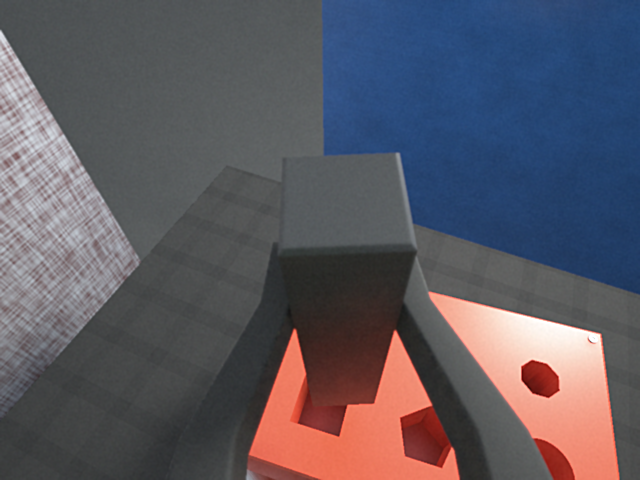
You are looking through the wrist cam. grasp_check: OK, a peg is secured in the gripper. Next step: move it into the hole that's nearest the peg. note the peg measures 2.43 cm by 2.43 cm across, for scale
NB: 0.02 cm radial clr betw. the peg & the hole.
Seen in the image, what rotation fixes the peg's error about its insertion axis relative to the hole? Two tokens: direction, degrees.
clockwise 18
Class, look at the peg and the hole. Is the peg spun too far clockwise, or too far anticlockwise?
anticlockwise
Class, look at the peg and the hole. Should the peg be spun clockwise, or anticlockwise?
clockwise
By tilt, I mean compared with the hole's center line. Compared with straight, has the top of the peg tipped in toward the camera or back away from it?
It has tipped 4 degrees in toward the camera.
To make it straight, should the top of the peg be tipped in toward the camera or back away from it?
It should be tipped 4 degrees back away from the camera.
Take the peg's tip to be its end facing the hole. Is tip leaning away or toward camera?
away
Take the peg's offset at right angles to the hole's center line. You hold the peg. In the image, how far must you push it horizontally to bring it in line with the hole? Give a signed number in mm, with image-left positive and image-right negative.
+8.8 mm
